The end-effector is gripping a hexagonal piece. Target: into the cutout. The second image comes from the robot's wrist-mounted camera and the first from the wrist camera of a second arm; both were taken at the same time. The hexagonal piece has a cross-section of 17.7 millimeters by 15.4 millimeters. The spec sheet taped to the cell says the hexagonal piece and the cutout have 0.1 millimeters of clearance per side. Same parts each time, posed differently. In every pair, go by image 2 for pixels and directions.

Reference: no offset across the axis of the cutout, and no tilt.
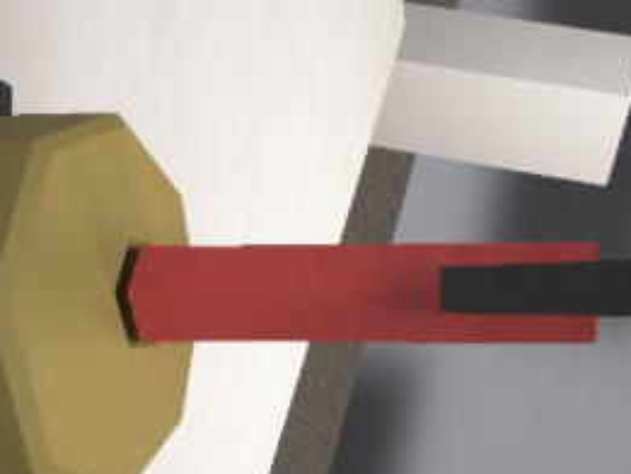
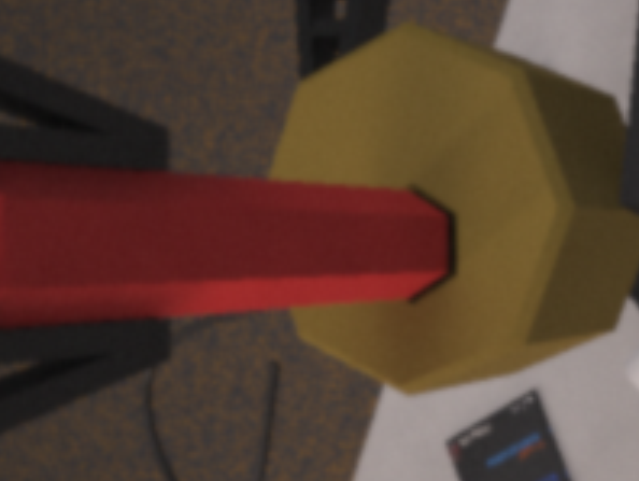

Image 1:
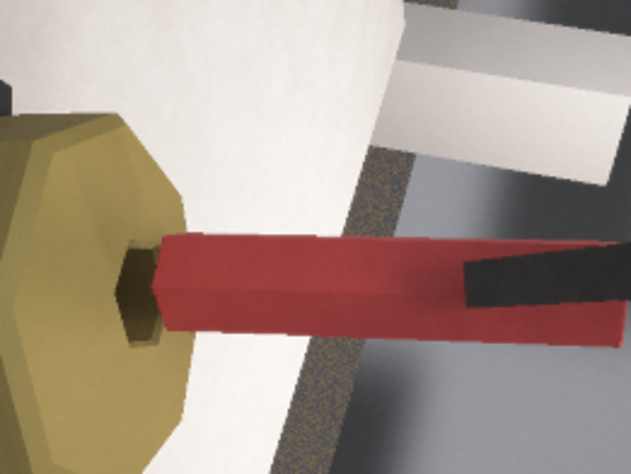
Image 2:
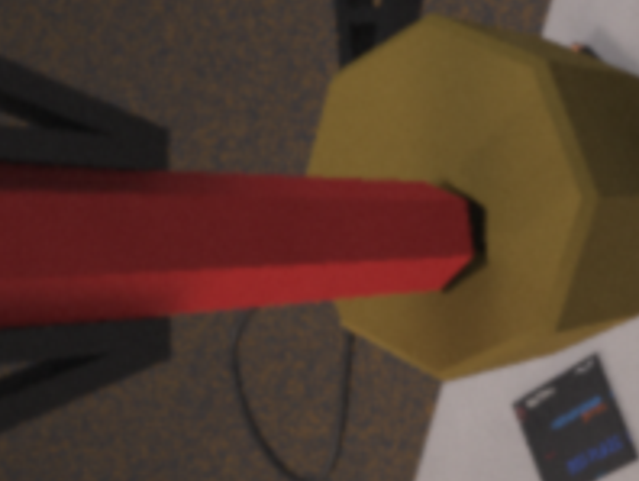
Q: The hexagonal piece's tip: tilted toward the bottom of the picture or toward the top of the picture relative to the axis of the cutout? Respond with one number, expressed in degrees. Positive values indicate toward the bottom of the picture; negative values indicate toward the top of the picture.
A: +2
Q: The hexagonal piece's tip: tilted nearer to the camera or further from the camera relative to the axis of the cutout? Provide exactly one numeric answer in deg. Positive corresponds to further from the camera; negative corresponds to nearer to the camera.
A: -2
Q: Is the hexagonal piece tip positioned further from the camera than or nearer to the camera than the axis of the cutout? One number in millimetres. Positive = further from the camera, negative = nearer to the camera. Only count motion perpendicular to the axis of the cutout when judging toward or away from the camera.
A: -2.2
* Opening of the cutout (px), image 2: (444, 234)
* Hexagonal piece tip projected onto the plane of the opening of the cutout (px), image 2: (455, 234)

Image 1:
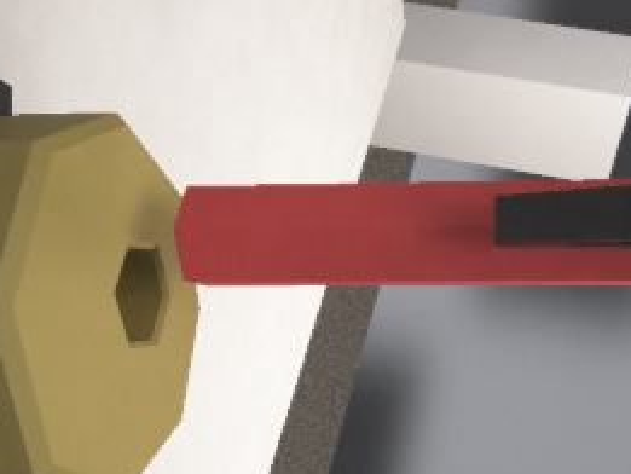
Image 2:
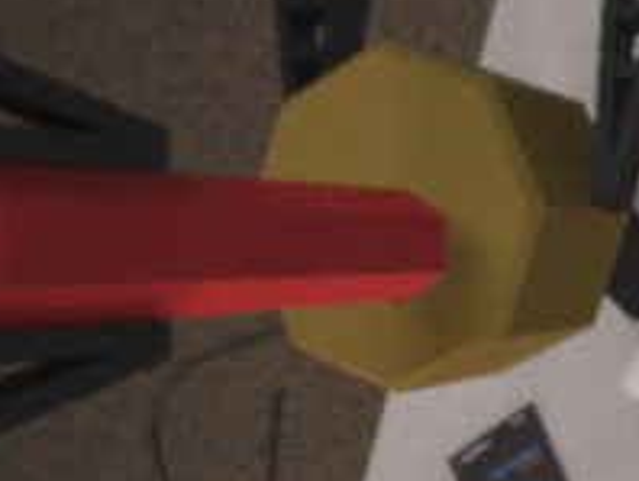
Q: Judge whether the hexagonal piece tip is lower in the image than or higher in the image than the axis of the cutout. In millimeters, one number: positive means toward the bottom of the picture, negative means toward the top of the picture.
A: -0.8
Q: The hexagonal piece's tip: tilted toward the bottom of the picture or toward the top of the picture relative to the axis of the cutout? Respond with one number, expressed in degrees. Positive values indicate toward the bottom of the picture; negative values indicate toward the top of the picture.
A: 0
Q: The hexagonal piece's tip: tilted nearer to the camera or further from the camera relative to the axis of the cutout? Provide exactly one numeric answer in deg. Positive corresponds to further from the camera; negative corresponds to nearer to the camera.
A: 0
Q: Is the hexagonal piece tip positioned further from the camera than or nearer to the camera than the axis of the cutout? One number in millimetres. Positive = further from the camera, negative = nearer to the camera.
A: -9.3
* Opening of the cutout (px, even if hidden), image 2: (395, 248)
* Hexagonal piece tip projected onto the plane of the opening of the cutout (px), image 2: (440, 243)

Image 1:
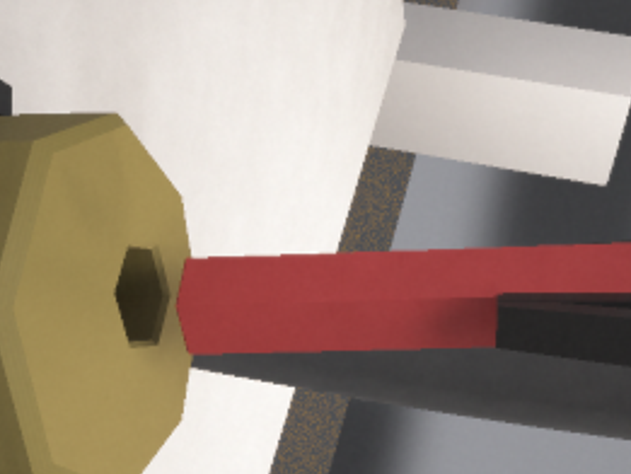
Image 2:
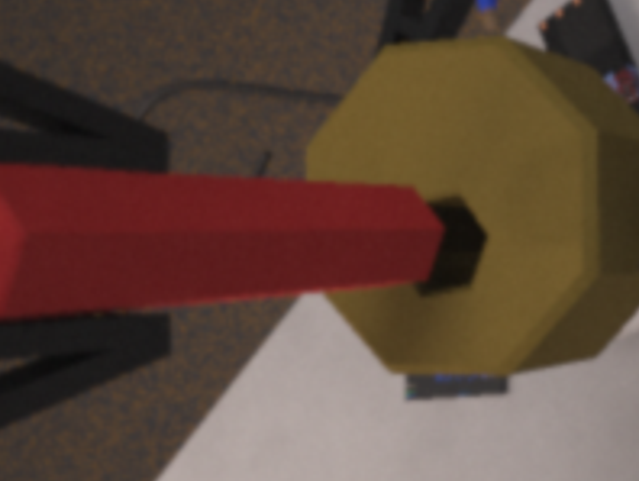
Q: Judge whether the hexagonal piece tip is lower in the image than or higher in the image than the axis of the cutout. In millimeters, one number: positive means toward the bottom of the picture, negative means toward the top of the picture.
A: -0.9
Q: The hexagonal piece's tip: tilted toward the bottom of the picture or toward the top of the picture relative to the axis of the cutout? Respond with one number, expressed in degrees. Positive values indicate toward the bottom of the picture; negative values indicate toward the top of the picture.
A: -2
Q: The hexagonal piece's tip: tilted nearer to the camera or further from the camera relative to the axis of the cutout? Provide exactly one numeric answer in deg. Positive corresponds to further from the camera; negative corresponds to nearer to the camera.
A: +1
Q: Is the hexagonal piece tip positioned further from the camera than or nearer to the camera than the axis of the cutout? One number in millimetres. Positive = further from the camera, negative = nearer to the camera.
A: +1.8
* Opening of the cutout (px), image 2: (440, 243)
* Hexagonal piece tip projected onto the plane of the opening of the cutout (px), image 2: (431, 237)

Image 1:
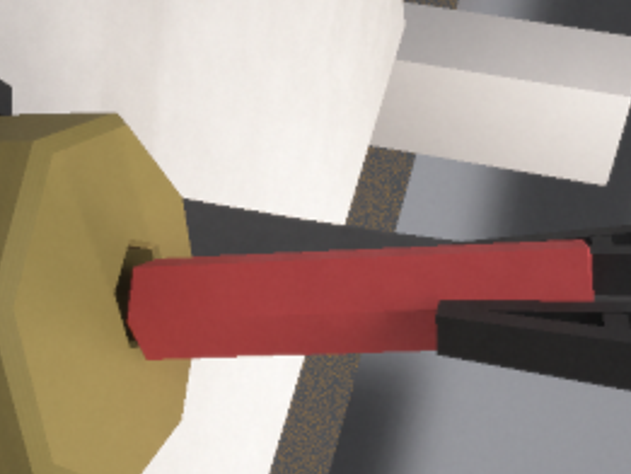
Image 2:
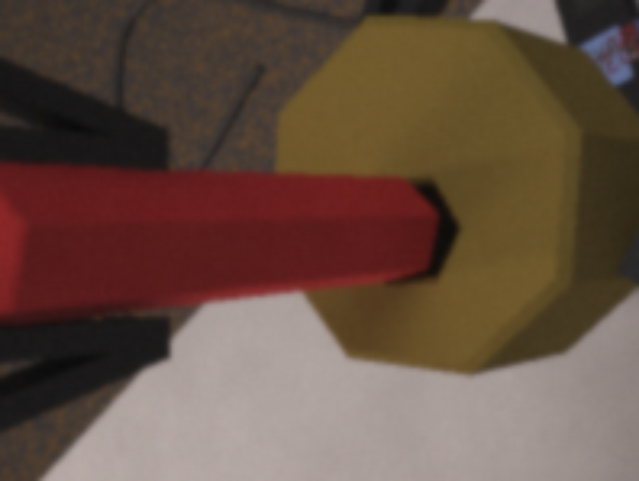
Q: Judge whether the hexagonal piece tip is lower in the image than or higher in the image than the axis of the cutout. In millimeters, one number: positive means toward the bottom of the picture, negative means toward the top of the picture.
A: -0.3
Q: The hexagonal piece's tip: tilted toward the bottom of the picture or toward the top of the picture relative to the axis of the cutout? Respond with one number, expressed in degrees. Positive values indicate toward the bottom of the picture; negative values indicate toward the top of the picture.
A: -1
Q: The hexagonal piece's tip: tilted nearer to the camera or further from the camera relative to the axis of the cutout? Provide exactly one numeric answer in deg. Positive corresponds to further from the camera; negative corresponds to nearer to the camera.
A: +2
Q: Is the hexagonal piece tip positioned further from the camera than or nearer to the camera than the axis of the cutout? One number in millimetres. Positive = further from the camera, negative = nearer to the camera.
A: +2.5
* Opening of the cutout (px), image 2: (409, 231)
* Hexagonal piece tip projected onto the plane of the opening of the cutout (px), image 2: (396, 229)
